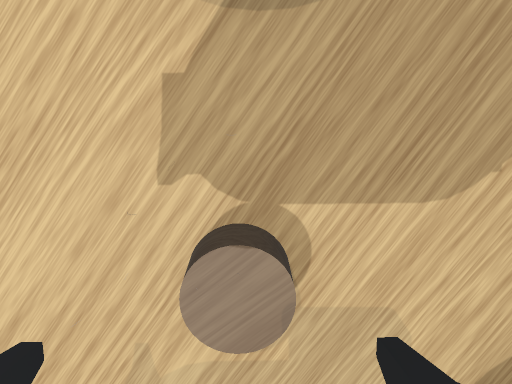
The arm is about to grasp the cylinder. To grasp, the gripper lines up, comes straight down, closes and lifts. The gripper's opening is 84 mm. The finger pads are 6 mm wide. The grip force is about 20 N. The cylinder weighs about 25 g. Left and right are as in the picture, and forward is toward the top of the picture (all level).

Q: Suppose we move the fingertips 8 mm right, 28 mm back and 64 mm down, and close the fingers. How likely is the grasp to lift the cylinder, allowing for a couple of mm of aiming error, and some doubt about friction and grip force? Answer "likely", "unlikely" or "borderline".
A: borderline
